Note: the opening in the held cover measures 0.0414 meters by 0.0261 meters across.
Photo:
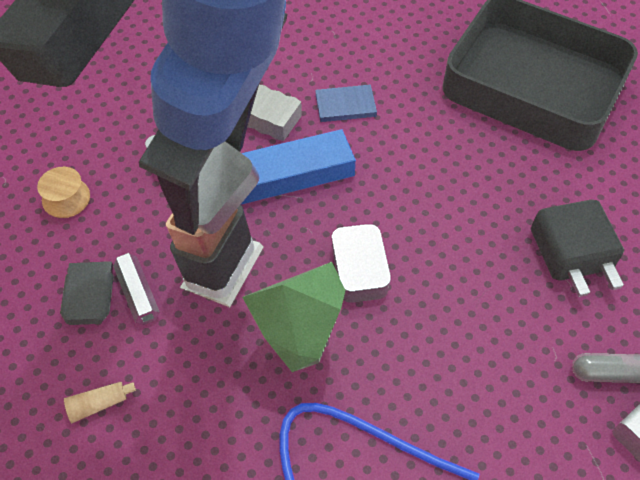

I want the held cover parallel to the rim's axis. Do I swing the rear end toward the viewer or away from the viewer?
Away
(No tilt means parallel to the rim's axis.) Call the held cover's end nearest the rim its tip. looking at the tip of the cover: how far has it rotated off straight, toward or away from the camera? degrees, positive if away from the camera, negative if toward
+15°
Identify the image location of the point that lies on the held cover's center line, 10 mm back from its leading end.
(213, 185)
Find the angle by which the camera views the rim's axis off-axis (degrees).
40 degrees
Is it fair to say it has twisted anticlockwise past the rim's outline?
No
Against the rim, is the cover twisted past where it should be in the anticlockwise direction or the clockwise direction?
clockwise
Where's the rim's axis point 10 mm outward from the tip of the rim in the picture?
(194, 195)
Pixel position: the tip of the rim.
(198, 205)
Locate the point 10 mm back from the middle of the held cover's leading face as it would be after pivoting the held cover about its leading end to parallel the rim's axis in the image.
(214, 181)
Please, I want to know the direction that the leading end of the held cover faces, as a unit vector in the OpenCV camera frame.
[0.17, 0.31, 0.94]
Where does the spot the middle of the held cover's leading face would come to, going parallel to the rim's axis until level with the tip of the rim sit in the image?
(222, 203)
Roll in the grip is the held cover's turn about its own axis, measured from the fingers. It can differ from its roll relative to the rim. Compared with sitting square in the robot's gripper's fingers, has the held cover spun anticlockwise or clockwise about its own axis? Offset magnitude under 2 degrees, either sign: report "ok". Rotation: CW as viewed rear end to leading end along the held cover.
Clockwise
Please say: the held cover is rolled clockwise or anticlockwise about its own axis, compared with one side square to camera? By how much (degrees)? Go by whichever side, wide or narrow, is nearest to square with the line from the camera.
Anticlockwise, 13 degrees
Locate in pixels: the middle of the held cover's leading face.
(218, 192)
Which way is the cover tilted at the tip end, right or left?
Right
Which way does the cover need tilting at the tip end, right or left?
Left
